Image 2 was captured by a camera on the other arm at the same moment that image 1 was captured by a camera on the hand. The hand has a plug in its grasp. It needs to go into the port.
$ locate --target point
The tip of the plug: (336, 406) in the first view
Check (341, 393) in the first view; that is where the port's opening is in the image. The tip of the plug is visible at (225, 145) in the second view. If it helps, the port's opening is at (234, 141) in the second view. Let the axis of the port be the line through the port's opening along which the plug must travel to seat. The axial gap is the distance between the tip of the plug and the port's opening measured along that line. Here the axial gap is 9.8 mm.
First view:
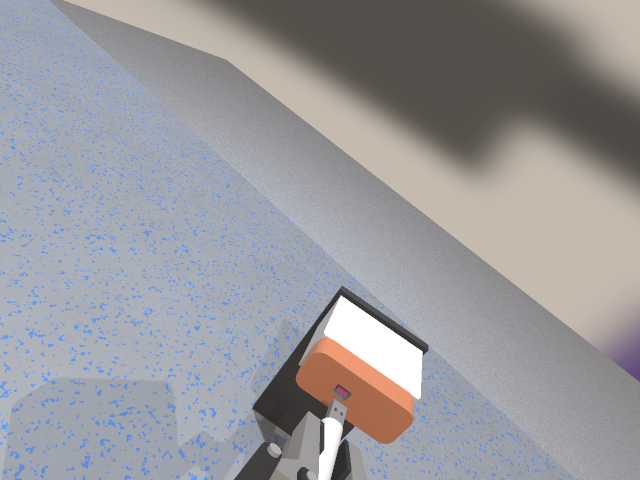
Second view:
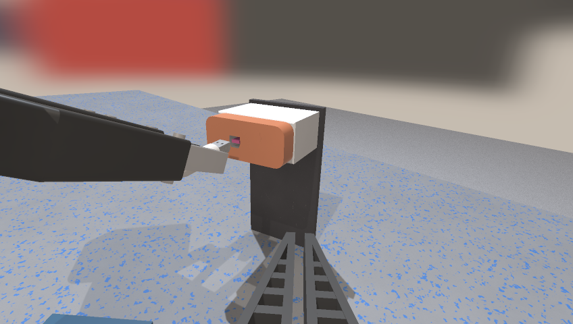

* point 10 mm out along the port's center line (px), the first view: (336, 407)
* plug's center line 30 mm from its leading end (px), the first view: (322, 459)
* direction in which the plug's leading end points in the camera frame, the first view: [0.25, -0.37, 0.89]
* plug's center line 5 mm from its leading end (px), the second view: (220, 148)
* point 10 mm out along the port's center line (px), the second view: (225, 145)
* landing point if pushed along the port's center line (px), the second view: (234, 142)
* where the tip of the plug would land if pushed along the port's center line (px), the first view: (341, 393)

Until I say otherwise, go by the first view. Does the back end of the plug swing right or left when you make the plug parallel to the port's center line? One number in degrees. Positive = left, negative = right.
+1

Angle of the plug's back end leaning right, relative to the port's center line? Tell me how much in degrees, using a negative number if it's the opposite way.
+1

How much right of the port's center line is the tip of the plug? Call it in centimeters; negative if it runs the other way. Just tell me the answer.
0.0

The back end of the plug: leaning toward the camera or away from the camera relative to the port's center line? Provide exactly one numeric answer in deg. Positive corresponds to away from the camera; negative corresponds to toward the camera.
+3

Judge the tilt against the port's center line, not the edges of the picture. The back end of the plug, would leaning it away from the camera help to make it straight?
No
